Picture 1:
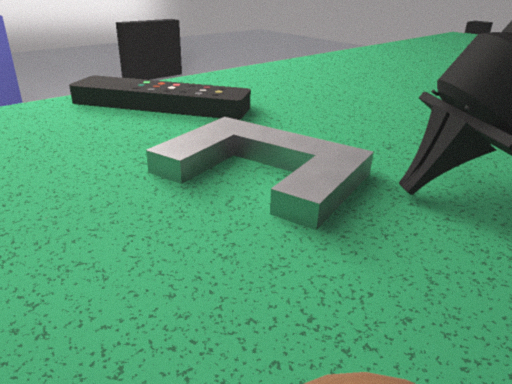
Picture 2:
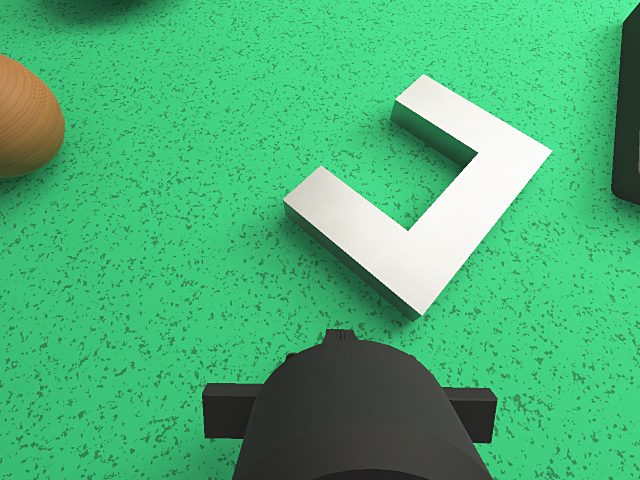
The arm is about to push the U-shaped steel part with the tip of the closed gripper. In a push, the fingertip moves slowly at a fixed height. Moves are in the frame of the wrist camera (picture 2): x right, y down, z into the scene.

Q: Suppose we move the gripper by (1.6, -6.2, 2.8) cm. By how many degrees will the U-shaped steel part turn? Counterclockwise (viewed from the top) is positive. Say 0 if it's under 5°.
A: -14

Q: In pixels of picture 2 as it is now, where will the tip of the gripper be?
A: (366, 206)

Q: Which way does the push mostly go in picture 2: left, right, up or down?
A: up

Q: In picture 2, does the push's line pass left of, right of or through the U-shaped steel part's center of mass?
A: Left of it

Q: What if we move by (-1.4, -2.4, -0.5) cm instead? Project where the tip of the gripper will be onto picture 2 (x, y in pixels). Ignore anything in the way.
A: (309, 283)
